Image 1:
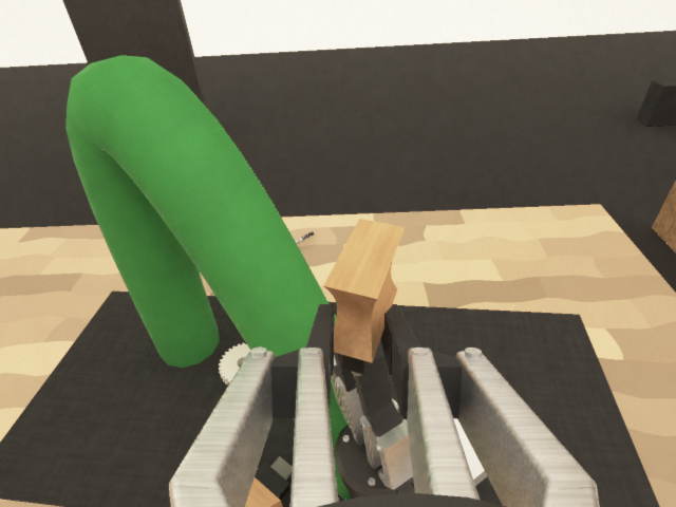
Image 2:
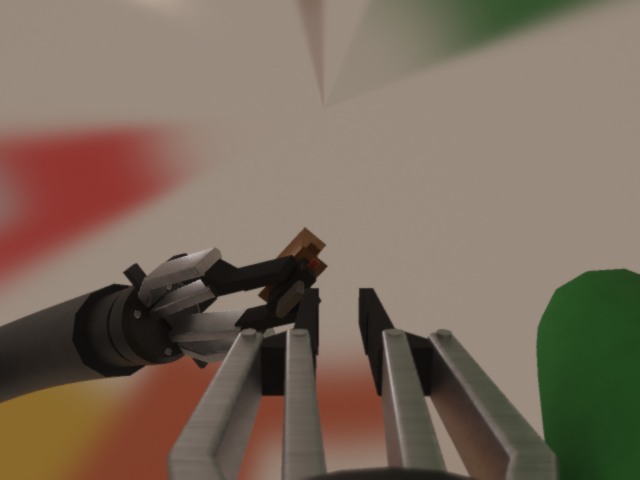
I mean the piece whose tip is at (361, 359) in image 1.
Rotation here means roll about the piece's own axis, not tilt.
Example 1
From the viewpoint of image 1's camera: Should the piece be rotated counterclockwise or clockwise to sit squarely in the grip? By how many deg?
Counterclockwise, 19°

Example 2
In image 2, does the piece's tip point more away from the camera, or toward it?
Toward
